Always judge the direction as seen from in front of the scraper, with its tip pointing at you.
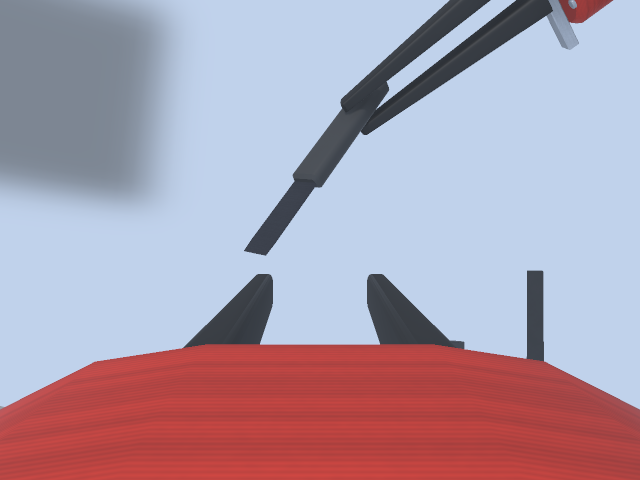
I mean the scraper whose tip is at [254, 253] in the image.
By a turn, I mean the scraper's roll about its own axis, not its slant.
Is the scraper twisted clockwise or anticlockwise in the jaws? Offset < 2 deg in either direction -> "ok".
clockwise
